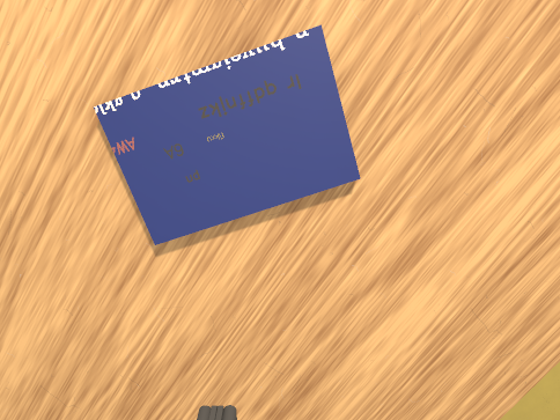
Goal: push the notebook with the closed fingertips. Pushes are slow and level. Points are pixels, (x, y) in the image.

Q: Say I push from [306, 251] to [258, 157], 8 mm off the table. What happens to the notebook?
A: It slides, and turns counterclockwise by about 10° (seen from above).
